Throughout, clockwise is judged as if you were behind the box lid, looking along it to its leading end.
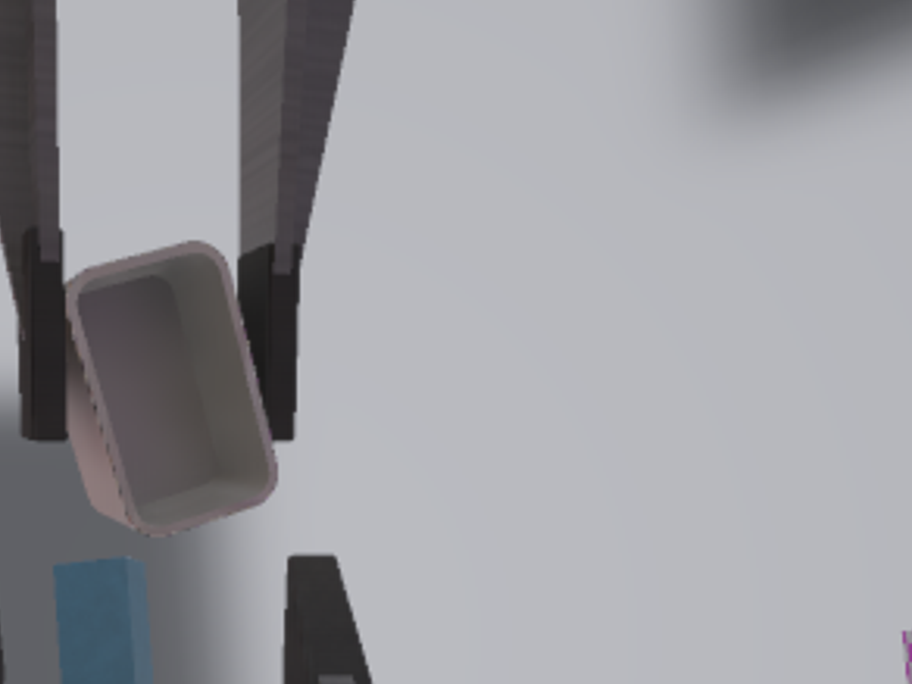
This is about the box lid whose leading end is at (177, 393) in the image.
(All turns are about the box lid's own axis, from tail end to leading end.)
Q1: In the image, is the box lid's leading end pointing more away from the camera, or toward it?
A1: Toward
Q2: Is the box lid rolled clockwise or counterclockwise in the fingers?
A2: Clockwise
